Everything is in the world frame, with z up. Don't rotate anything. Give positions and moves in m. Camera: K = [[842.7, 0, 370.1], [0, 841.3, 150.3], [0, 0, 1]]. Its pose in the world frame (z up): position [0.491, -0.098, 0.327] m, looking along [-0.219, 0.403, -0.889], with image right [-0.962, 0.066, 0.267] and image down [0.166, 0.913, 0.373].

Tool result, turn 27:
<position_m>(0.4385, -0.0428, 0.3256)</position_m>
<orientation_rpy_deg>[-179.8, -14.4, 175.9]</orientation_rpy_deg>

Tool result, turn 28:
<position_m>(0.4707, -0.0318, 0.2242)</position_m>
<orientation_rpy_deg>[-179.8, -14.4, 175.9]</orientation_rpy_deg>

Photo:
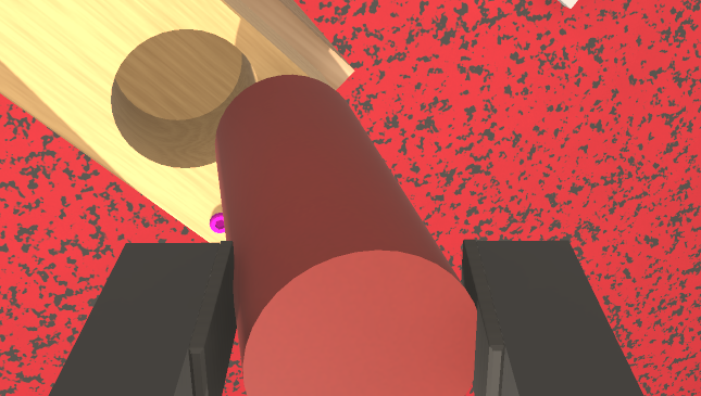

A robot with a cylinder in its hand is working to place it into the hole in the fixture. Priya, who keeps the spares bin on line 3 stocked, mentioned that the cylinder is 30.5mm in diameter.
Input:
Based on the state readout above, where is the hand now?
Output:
(0.4707, -0.0318, 0.2242)
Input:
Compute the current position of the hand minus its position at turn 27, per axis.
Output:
(0.0322, 0.0110, -0.1014)
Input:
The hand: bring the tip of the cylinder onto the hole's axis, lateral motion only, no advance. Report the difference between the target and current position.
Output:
(0.0189, -0.0094, 0.0000)
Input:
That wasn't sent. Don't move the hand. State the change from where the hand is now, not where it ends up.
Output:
(0.0000, 0.0000, 0.0000)
